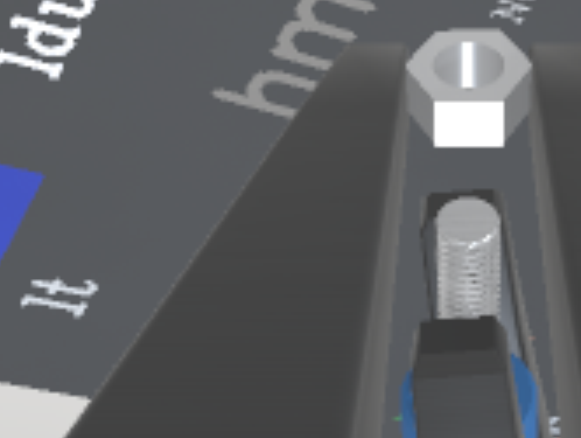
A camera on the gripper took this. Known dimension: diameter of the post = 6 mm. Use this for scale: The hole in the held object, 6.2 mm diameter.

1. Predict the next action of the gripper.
Shift the held object 2.6 mm towards the camera. Then guide it straight on.
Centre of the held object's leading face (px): x=468, y=110
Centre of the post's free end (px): x=467, y=219
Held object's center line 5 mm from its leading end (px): x=468, y=65
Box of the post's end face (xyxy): [436, 196, 499, 243]
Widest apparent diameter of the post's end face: 63 px
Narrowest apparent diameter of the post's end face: 47 px
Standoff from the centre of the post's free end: 10.6 mm
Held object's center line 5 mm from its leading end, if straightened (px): x=468, y=65
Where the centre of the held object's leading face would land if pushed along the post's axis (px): x=469, y=198
